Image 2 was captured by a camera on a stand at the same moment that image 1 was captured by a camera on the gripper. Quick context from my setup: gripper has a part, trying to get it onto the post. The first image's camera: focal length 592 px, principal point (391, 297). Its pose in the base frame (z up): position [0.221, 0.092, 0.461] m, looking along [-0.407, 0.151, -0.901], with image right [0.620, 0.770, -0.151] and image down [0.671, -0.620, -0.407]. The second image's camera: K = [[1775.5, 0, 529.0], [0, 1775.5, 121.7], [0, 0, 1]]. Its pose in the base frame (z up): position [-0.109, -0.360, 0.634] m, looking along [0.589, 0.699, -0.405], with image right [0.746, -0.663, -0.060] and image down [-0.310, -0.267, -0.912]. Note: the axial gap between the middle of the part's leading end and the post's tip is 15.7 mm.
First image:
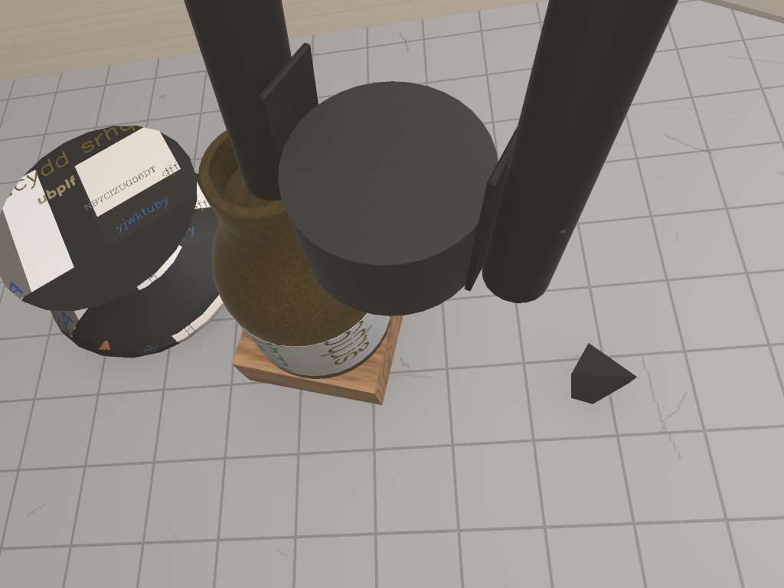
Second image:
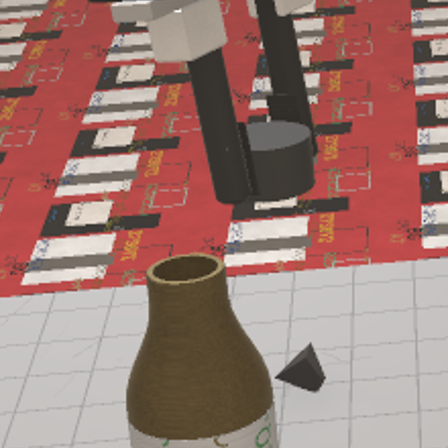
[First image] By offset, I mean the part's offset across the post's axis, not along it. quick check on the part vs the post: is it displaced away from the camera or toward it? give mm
toward the camera, 33.5 mm

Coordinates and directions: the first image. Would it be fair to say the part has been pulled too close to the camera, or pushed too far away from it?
pulled

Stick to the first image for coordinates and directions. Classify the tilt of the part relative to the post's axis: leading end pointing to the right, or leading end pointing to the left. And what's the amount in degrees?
0°

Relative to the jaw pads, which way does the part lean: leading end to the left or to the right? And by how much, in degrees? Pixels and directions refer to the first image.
0°
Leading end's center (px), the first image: (393, 231)
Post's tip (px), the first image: (257, 165)
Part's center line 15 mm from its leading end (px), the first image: (388, 180)
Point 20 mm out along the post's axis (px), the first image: (228, 100)
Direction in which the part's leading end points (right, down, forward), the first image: [0.05, 0.40, 0.92]
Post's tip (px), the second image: (185, 268)
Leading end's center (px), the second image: (269, 186)
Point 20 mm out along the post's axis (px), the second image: (179, 211)
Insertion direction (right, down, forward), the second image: [0.04, 0.95, 0.31]
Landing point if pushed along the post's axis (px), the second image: (273, 230)
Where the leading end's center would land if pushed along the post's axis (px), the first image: (397, 271)

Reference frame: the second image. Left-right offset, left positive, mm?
-30.1 mm

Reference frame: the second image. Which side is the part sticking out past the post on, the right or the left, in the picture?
right
